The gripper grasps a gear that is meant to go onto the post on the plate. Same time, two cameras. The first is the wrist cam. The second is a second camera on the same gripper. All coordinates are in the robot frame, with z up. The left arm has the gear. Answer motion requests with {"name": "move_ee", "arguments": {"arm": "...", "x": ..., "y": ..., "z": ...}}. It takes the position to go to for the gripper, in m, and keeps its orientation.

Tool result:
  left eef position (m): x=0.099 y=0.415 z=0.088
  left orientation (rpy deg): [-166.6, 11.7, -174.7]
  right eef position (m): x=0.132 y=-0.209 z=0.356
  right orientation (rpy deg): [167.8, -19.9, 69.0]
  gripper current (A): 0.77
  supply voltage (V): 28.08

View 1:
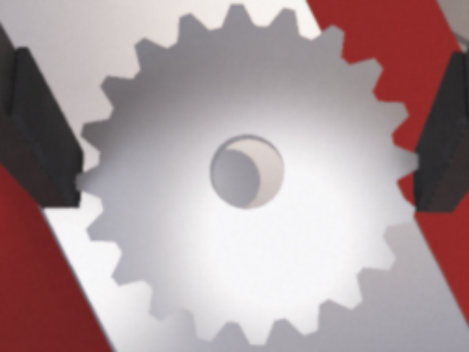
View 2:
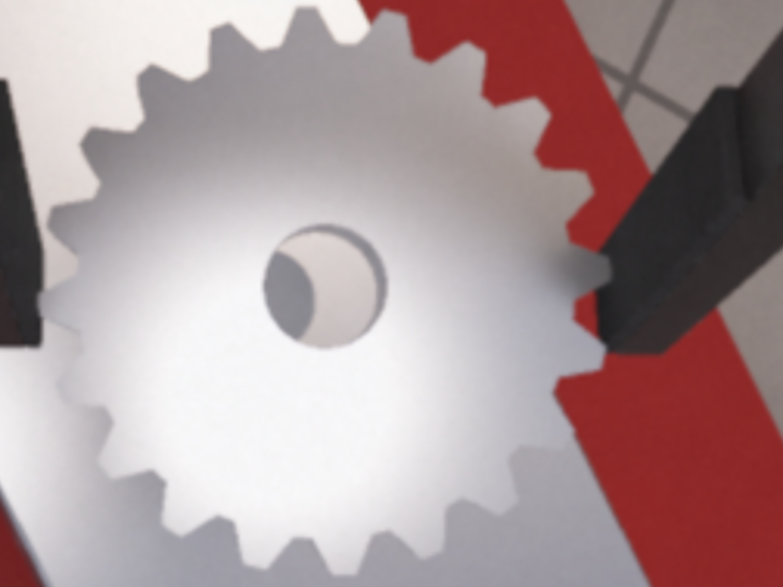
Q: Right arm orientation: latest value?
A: [167.8, -19.9, 69.0]

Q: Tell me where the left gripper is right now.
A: x=0.099 y=0.415 z=0.088
